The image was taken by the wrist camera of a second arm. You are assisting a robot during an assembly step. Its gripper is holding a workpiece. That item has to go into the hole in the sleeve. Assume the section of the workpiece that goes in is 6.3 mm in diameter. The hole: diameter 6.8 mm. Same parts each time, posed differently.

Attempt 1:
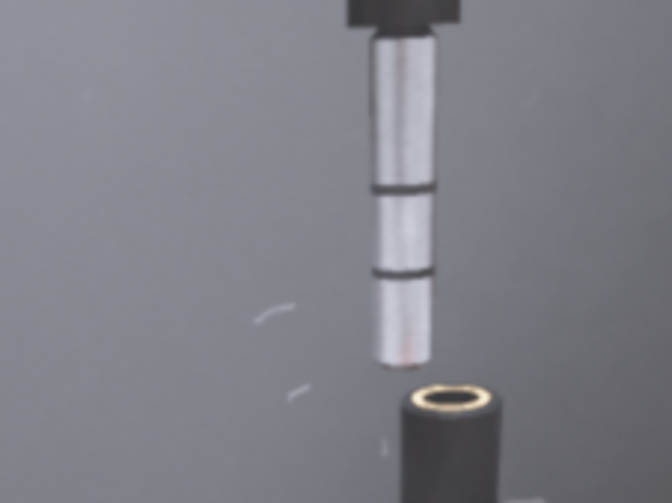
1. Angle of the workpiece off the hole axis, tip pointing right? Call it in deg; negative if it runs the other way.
0
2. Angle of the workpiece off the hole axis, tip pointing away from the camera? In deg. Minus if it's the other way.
0
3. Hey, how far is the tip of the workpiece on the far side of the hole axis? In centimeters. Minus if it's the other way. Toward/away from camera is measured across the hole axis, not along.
-0.80
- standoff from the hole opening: 0.59 cm

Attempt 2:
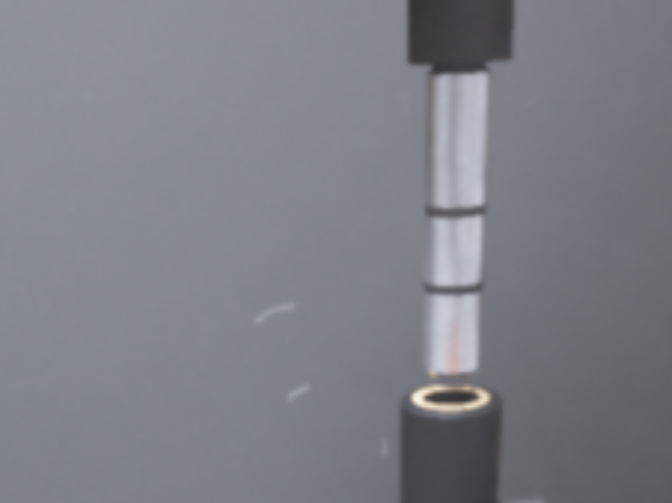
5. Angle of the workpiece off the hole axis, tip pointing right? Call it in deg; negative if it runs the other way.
0
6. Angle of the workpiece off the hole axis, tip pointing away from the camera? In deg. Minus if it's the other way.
0
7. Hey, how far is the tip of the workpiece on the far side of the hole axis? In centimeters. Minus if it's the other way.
0.00
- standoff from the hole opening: 0.27 cm

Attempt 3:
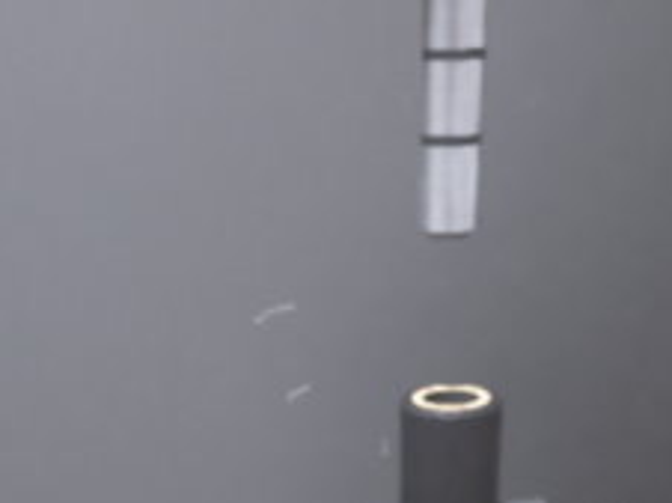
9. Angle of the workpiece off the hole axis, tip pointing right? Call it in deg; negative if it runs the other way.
-1
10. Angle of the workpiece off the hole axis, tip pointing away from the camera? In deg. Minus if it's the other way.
1
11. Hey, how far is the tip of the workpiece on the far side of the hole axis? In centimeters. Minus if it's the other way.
0.44
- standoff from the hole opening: 1.63 cm

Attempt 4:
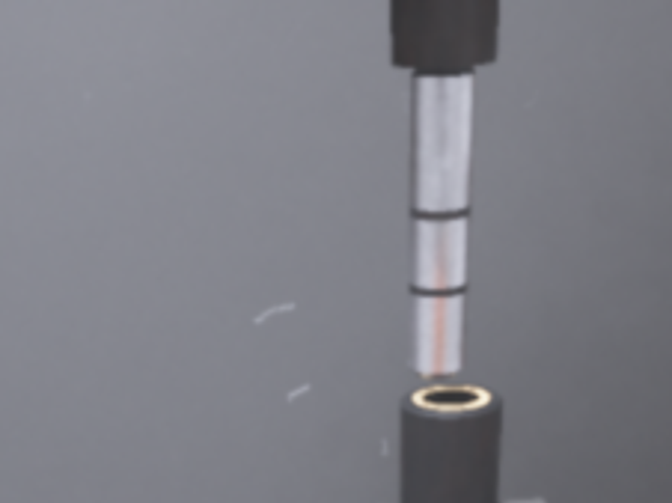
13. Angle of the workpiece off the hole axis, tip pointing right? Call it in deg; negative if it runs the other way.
0
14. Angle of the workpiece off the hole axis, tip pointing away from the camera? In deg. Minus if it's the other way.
4
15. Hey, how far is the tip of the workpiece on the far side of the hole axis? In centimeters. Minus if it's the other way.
0.01
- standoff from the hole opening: 0.29 cm

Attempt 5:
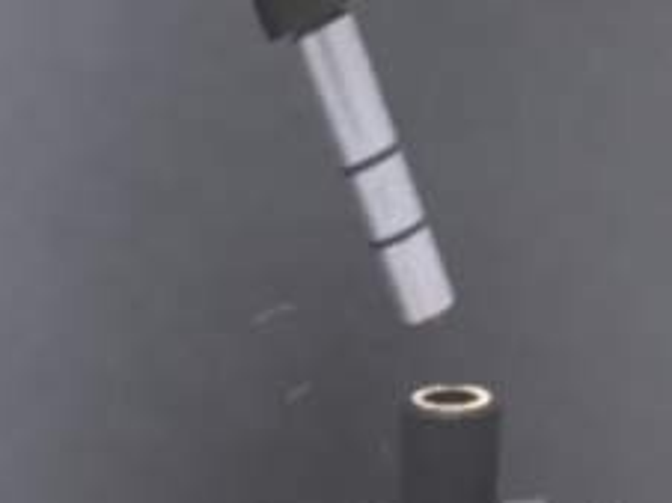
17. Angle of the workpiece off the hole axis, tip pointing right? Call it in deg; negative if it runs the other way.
22
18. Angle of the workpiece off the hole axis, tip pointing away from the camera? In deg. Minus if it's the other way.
3
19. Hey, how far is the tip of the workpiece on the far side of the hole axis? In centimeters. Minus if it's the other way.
-0.09
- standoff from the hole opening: 0.90 cm

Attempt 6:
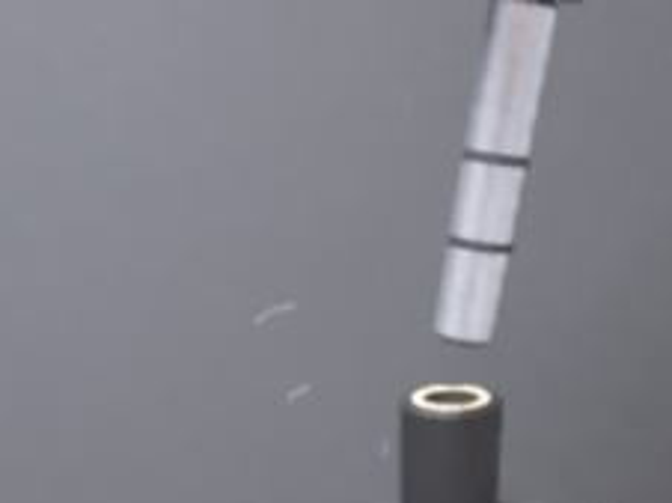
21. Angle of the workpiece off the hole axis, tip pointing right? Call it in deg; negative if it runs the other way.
-9
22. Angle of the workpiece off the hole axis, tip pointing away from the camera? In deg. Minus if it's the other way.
-4
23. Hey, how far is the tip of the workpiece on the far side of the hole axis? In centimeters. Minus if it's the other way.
-0.90
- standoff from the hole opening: 0.83 cm

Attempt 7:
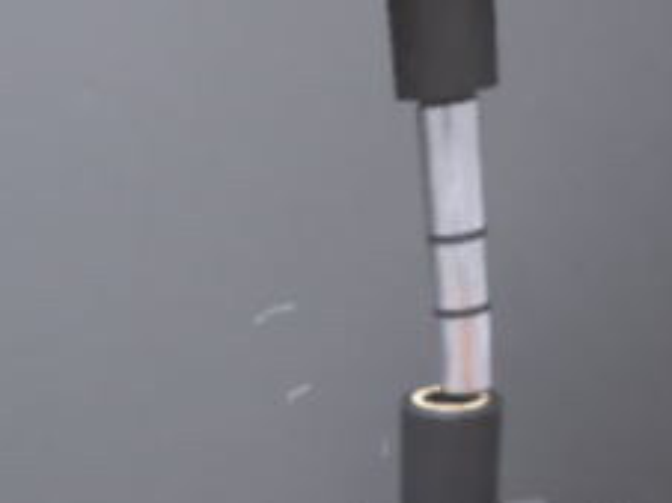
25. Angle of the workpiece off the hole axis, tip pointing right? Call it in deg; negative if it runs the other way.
6
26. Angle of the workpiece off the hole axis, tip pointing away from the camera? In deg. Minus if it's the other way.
2
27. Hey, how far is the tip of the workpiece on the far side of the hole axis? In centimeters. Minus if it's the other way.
0.11
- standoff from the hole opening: 0.04 cm

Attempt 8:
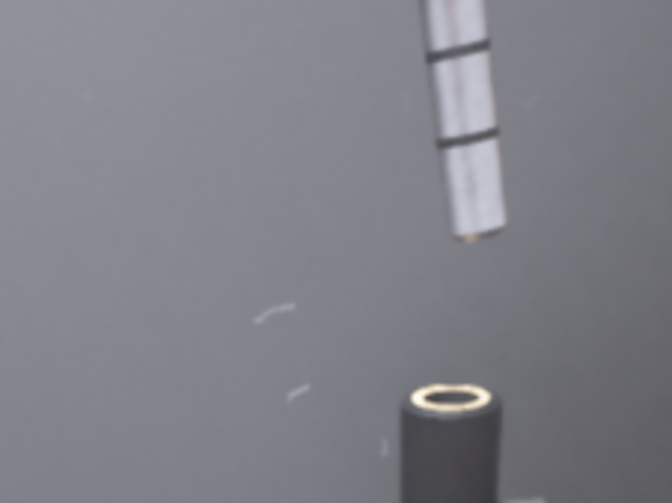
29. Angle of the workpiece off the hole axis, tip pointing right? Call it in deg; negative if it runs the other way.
9
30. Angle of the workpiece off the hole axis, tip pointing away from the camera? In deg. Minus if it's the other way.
-1
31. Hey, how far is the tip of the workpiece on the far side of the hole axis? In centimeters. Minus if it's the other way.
0.08
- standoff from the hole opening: 1.67 cm
